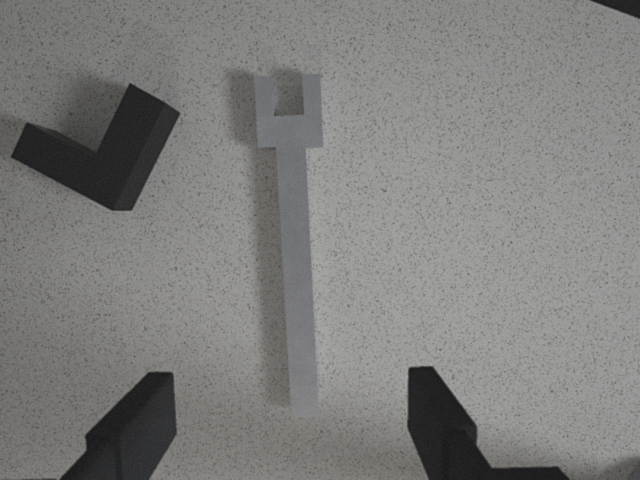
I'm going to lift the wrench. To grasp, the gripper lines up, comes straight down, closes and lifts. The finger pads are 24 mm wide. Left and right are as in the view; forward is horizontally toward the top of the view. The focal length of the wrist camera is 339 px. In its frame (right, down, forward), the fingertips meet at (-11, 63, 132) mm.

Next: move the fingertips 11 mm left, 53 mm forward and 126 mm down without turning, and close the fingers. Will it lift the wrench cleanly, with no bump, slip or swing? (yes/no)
yes

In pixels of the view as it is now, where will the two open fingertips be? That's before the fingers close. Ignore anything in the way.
(227, 237) and (348, 235)

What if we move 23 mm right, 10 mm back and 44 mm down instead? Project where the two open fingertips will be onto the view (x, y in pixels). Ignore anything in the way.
(255, 372) and (428, 368)

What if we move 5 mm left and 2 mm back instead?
(163, 409) and (394, 404)
